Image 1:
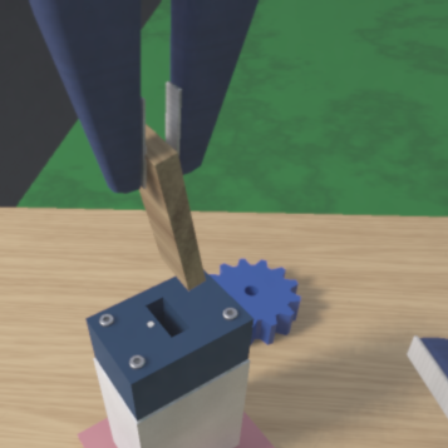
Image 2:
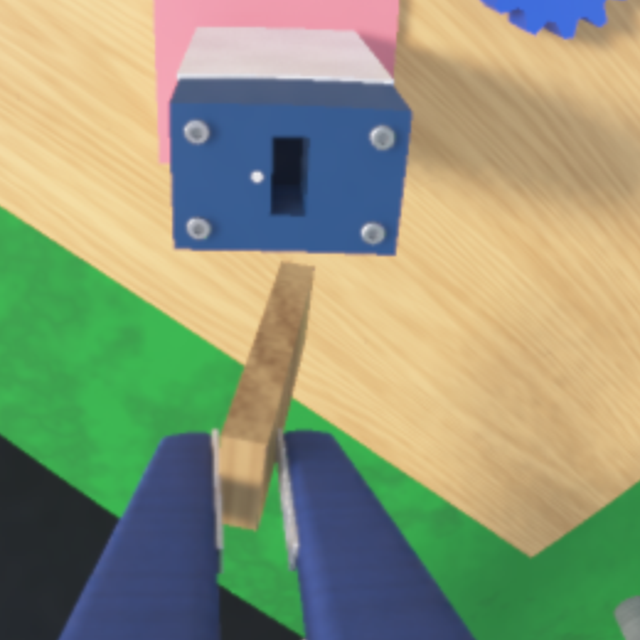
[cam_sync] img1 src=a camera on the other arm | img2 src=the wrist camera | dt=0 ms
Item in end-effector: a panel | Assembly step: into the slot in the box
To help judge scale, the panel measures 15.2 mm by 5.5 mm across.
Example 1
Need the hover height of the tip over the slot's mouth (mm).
30.6

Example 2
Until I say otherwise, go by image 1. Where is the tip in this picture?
(182, 269)

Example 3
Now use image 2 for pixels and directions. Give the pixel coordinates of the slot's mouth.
(289, 177)

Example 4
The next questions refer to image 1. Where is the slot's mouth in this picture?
(167, 316)

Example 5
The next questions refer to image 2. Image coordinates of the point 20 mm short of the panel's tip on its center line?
(273, 373)

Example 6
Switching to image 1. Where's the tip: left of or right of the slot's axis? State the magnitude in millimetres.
5.4 mm right

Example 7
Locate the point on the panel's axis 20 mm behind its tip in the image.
(169, 219)

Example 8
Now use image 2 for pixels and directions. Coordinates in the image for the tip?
(293, 302)

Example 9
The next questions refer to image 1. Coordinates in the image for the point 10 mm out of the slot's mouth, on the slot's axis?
(165, 296)

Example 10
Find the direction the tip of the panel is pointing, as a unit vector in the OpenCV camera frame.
[0.23, 0.57, 0.79]

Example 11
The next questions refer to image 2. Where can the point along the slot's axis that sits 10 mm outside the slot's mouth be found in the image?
(292, 196)

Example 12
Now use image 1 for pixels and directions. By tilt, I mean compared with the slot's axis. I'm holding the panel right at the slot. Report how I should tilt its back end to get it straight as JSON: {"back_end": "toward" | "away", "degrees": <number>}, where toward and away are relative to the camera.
{"back_end": "away", "degrees": 6}

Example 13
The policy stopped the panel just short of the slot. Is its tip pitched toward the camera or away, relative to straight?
Its tip is pitched away from the camera.

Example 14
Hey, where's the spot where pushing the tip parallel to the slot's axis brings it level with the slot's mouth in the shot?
(184, 337)

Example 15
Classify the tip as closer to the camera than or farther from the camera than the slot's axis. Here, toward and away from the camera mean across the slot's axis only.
closer

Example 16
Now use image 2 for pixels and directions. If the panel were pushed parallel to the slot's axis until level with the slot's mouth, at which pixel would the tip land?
(286, 225)

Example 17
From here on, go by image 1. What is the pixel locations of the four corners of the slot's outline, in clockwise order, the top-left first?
(145, 305), (163, 296), (190, 328), (171, 337)

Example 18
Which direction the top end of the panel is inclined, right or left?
It is inclined to the left.

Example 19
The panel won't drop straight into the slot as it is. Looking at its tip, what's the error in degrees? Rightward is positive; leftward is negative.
+9°

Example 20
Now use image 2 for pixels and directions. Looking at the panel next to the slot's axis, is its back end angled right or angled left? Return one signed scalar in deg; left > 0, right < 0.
11

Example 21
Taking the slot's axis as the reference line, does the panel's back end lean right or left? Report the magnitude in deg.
11° left
